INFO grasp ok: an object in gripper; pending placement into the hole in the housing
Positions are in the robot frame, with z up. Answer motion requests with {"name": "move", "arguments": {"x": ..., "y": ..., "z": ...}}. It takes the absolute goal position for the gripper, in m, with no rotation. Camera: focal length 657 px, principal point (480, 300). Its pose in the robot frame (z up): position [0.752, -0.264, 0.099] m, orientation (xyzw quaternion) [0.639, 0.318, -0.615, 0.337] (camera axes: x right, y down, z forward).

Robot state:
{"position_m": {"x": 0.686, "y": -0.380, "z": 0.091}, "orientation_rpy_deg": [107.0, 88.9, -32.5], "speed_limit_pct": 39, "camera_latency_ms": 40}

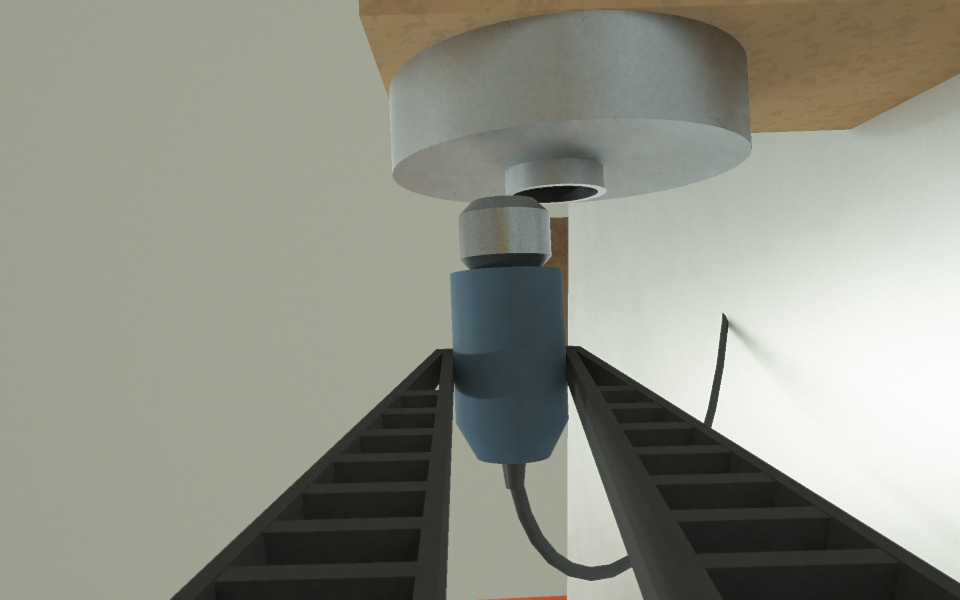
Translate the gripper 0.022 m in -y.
{"name": "move", "arguments": {"x": 0.686, "y": -0.402, "z": 0.091}}
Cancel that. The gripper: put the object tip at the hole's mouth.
{"name": "move", "arguments": {"x": 0.676, "y": -0.389, "z": 0.079}}
